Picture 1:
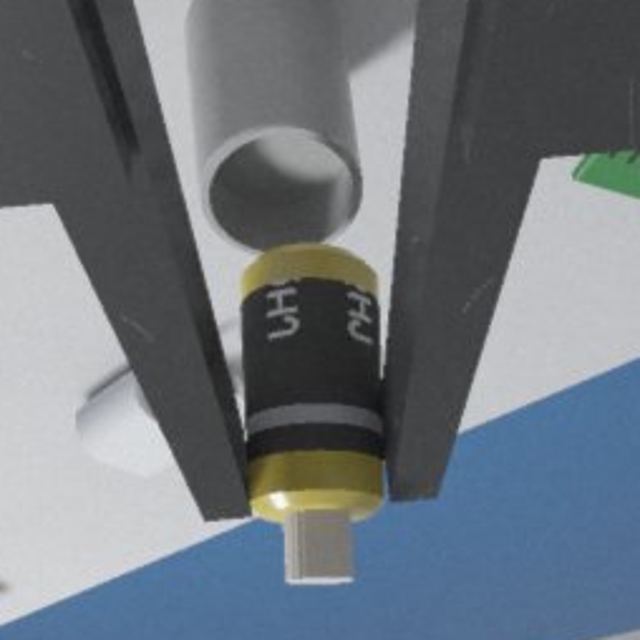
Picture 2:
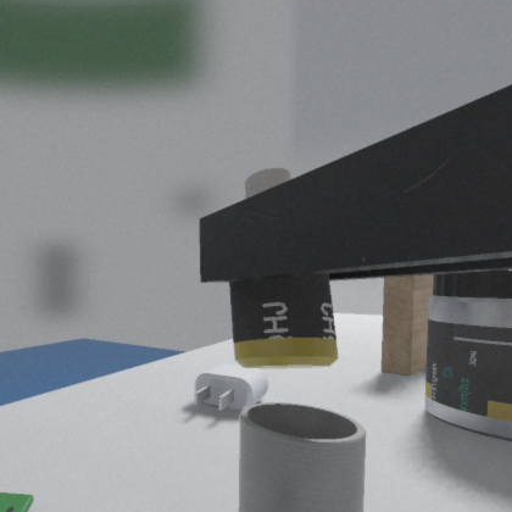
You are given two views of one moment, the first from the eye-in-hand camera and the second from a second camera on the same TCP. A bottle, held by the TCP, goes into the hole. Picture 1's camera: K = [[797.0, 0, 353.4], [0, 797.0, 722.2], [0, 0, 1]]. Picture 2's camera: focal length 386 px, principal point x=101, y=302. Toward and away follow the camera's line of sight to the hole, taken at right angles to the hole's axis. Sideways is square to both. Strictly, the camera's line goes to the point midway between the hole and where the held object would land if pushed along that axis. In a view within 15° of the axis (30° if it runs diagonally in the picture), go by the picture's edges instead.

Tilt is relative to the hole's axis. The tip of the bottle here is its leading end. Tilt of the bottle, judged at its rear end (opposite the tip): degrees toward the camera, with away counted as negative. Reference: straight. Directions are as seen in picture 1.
-14°

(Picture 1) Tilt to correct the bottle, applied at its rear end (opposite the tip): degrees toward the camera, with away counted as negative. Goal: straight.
14°

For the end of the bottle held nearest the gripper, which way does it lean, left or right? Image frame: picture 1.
left

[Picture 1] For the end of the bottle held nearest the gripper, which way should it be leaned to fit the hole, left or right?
right

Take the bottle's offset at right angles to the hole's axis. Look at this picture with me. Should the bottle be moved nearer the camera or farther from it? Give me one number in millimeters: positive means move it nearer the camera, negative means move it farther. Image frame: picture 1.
+2 mm

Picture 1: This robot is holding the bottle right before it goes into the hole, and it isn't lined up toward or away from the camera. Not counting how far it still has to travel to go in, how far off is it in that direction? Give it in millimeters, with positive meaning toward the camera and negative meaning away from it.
-2 mm

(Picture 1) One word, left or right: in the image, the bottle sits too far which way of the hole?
right

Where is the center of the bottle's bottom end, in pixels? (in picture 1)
x=308, y=272

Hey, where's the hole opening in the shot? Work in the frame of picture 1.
x=282, y=199

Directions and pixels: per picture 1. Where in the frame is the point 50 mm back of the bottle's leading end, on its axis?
x=318, y=556

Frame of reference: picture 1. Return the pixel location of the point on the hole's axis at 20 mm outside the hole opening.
x=293, y=299

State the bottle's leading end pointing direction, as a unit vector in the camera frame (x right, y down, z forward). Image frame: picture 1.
[-0.03, -1.00, -0.09]

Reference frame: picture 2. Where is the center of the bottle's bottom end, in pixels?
x=284, y=367

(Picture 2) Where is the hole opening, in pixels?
x=298, y=419

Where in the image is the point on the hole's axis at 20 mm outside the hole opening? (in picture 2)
x=300, y=344

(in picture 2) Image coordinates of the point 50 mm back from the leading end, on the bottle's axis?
x=268, y=193

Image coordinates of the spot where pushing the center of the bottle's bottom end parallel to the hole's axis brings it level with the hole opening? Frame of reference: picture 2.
x=283, y=418

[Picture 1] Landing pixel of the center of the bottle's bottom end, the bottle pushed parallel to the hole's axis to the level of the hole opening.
x=301, y=204

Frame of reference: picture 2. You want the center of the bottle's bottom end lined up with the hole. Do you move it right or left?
right

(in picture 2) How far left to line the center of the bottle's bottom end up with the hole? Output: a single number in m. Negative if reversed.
-0.004
